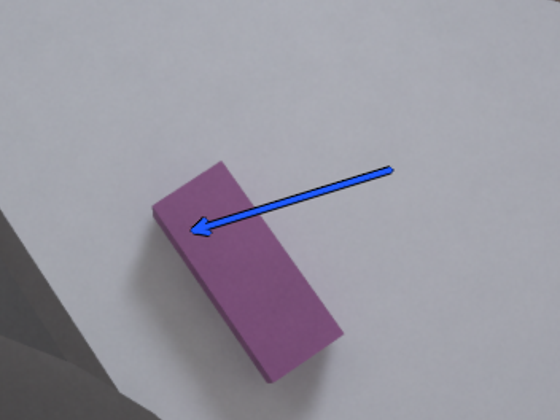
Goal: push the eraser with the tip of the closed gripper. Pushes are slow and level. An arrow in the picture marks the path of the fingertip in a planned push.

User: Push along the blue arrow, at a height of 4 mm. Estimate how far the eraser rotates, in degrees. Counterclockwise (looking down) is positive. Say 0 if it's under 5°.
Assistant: 40
